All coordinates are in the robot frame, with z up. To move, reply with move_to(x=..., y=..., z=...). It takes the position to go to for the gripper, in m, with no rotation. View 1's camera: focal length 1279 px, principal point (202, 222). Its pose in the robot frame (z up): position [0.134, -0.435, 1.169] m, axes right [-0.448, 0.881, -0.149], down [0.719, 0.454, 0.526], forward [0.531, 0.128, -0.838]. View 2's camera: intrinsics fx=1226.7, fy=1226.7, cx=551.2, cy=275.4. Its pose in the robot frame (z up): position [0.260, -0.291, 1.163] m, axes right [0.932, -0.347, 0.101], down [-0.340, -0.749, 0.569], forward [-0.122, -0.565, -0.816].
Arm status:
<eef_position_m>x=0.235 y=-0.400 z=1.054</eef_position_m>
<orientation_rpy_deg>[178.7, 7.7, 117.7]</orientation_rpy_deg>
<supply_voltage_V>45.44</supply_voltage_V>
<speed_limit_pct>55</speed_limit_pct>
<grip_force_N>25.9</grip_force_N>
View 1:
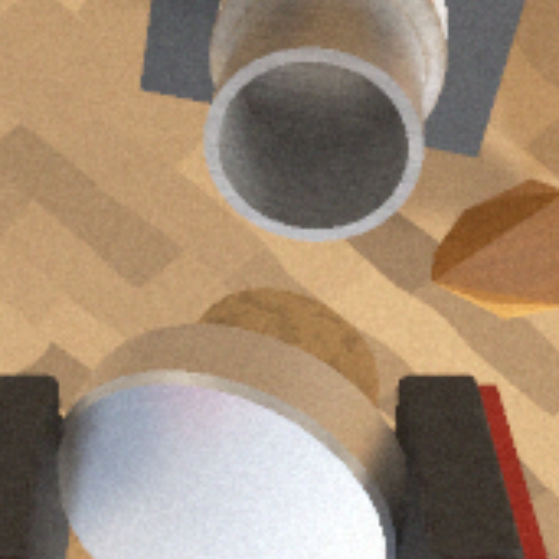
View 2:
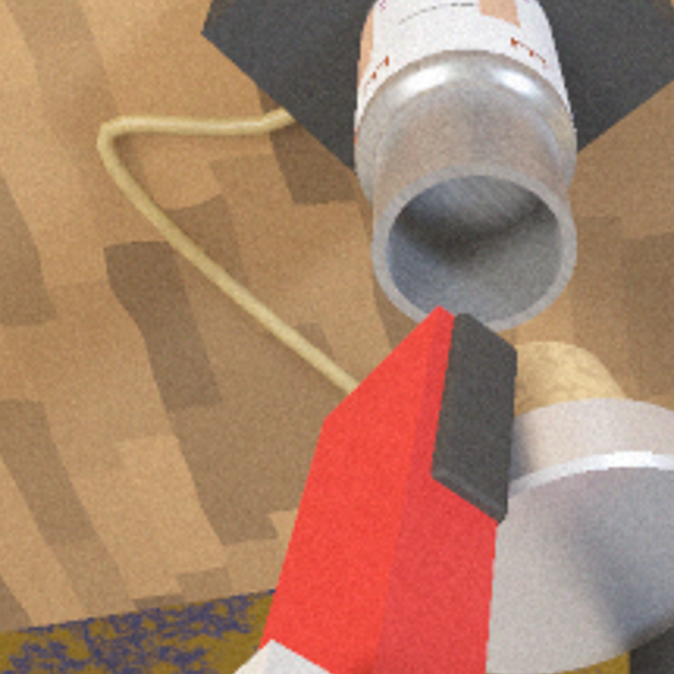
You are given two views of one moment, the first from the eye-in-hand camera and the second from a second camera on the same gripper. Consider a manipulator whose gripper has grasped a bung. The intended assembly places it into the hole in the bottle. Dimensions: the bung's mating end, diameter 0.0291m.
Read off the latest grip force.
25.9 N

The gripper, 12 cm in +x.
move_to(x=0.355, y=-0.400, z=1.054)
